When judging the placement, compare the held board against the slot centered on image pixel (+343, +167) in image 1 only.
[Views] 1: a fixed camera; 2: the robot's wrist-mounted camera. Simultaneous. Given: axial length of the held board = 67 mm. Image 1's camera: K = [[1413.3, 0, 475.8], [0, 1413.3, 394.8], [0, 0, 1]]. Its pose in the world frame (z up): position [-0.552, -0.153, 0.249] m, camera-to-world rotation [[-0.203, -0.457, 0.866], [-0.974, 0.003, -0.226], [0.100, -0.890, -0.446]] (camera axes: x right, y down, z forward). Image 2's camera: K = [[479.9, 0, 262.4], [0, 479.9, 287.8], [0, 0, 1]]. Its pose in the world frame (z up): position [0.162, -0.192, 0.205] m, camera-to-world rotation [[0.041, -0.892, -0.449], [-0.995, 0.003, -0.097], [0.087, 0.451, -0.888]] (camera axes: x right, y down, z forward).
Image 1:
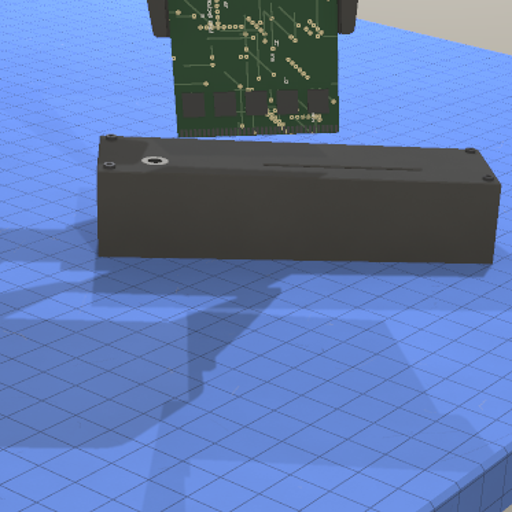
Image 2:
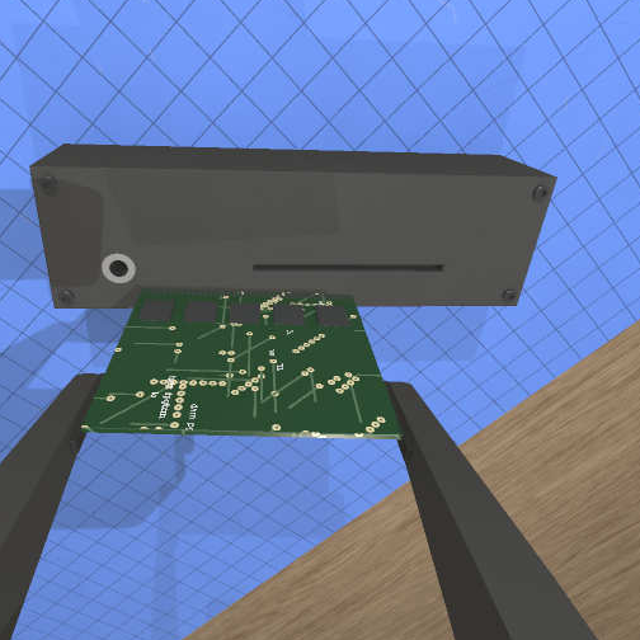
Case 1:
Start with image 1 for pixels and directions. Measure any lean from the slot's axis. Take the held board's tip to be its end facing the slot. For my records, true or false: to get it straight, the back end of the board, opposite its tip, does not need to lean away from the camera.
False
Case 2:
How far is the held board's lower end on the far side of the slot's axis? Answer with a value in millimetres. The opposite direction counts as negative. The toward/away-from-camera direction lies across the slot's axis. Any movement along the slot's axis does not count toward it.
-7.0
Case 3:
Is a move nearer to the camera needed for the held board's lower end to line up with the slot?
No
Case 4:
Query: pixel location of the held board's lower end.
(259, 135)
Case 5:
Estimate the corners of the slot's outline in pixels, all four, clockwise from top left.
(265, 163), (419, 168), (420, 170), (265, 165)
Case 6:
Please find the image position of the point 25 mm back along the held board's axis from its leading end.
(256, 81)
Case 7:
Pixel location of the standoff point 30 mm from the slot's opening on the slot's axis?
(347, 104)
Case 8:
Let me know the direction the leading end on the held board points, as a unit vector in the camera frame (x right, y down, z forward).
[-0.03, 0.87, 0.49]
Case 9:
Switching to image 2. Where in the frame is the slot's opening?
(350, 268)
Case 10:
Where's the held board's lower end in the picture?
(248, 293)
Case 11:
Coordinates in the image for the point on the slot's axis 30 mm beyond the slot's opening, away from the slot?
(373, 306)
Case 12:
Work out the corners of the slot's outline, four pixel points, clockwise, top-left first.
(255, 265), (442, 265), (441, 272), (254, 272)
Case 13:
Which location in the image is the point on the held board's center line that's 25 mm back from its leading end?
(246, 332)
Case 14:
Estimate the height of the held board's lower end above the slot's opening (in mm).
14.8
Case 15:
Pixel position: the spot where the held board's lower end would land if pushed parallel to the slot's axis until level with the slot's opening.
(245, 275)
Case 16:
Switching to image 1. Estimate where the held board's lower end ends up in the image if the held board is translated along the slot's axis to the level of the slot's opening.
(258, 166)
